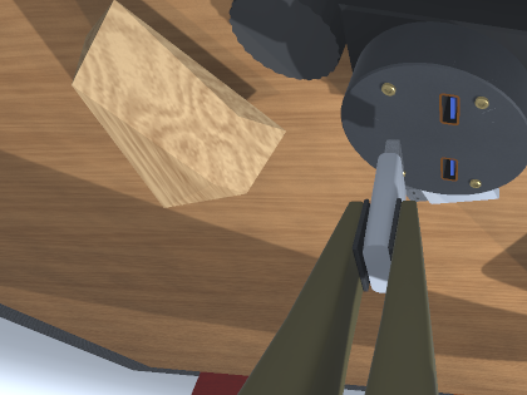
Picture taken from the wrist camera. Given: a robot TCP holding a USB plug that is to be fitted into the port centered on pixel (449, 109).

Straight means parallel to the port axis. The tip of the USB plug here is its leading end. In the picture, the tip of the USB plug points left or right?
left

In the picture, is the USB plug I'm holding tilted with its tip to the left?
Yes

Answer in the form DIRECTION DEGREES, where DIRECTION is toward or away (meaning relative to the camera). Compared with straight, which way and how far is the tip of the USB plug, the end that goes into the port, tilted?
away 18

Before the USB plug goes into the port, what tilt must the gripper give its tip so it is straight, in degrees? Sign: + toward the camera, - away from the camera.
+18°

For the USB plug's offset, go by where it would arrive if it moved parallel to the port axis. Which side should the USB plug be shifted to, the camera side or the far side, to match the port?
The camera side, 13.8 mm.

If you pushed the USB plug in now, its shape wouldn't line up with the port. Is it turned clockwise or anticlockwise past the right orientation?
It's turned anticlockwise past it.

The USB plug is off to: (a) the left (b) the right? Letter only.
a

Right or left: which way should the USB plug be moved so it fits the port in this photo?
right

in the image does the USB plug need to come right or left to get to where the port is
right
